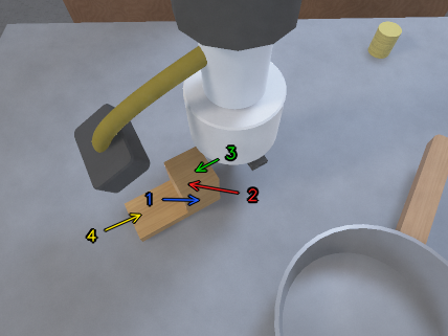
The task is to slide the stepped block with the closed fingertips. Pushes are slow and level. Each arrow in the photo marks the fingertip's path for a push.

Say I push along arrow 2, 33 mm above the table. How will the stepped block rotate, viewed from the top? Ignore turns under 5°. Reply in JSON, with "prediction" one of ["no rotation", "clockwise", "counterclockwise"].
{"prediction": "counterclockwise"}
